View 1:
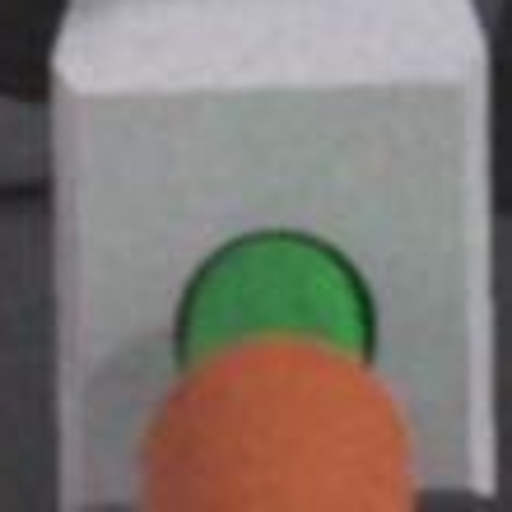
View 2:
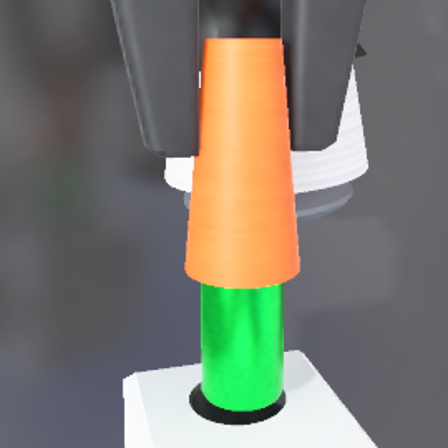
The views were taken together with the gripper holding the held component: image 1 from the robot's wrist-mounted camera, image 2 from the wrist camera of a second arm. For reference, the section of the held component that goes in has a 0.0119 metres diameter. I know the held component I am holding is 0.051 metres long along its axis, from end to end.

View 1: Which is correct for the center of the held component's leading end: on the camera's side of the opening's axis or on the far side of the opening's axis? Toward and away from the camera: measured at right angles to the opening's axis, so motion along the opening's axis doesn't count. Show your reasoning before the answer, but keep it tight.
View 1: tip at x=273, y=320, opening at x=275, y=332
View 2: tip at x=242, y=389, opening at x=237, y=397
Let g be the gap along the axis, d the offset away from view 1's camera, and s the offset to the right in view 1
s ≈ -0.2 mm
In view 1 it looks -0.8 mm out along the axis: 0.45 g + 0.89 d = -0.8
In view 2 it looks 1.0 mm out along the axis: 0.87 g + 0.47 d - 0.13 s = 1.0
Solving: g = 2.2 mm, d = -2.0 mm
So: Camera's side
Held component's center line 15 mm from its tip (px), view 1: x=275, y=441
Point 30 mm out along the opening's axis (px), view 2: x=237, y=198
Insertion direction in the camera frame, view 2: [0.00, 1.00, 0.09]
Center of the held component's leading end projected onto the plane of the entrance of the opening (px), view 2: x=242, y=403
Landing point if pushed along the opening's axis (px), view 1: x=272, y=304
